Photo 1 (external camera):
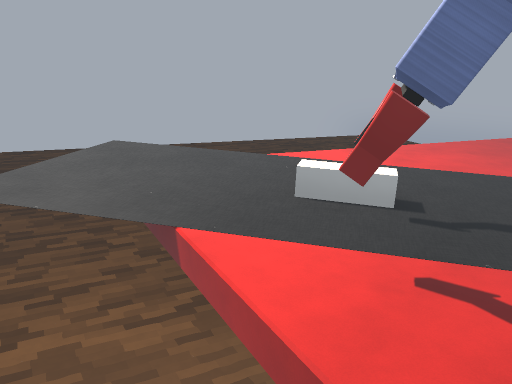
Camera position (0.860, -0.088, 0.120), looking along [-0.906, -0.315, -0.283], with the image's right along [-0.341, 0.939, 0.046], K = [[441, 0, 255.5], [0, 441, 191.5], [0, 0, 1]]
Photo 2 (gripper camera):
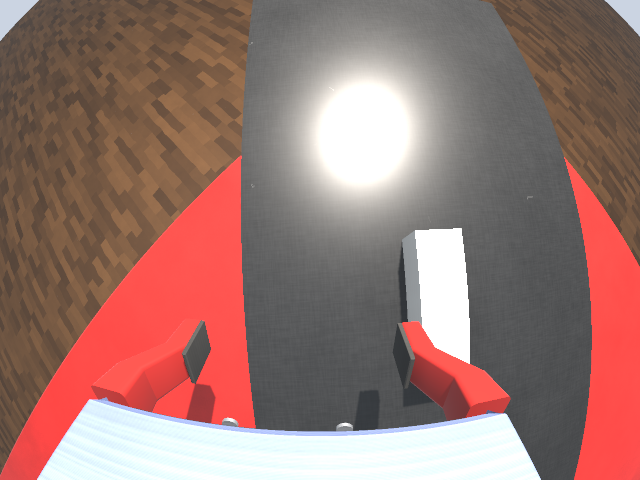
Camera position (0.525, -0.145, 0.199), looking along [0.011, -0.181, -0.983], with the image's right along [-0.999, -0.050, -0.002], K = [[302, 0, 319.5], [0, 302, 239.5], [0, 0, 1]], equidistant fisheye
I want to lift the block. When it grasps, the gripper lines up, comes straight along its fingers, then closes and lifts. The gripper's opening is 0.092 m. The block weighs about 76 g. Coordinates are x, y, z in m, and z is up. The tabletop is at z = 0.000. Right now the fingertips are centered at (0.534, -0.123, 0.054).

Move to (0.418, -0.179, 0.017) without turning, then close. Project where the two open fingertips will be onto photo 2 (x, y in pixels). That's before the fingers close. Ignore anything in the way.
(420, 248) and (532, 247)

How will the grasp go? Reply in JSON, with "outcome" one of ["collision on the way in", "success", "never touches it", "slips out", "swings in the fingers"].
{"outcome": "collision on the way in"}

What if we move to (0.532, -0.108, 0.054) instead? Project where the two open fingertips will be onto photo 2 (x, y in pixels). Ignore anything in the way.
(212, 364) and (398, 367)

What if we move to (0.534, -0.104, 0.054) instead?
(207, 372) and (392, 376)

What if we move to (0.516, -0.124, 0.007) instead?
(261, 327) and (404, 326)

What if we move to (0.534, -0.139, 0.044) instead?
(216, 304) and (391, 305)

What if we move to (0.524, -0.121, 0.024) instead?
(241, 334) and (398, 334)

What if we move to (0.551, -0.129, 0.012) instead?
(208, 314) and (352, 318)
